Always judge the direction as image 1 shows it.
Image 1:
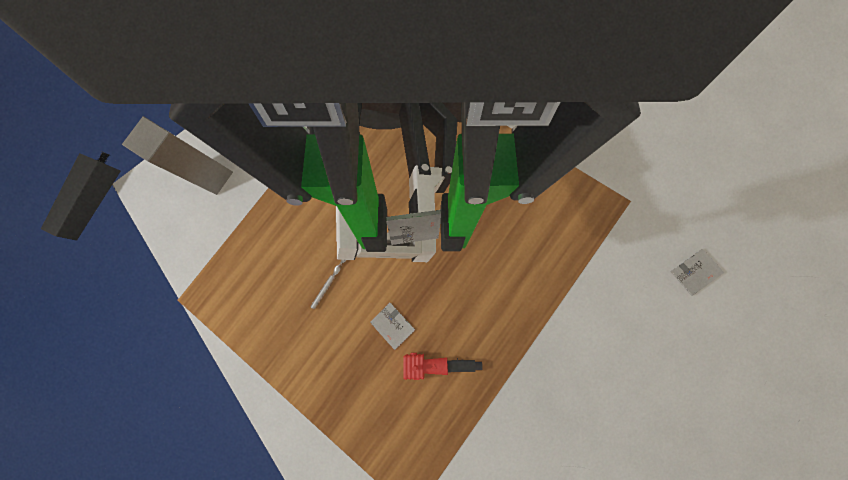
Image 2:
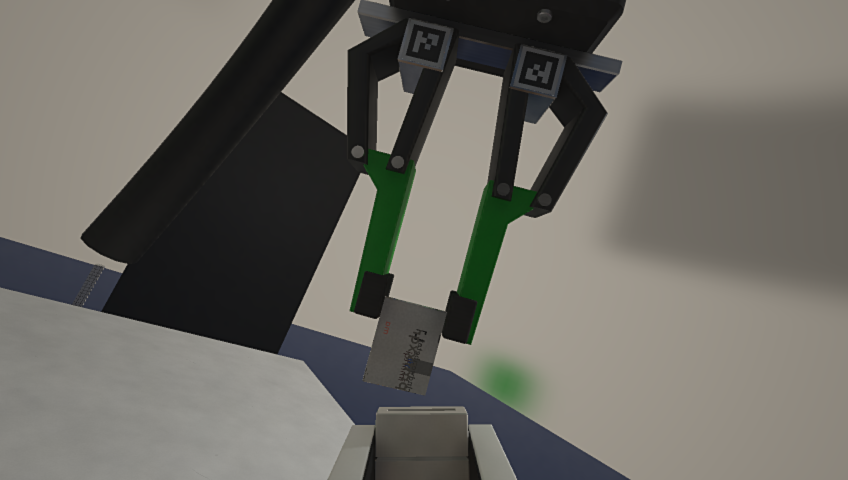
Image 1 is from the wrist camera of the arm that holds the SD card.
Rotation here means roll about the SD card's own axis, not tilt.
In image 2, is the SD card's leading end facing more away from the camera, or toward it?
away

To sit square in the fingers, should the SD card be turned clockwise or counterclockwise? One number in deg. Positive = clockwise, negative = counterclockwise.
7.8
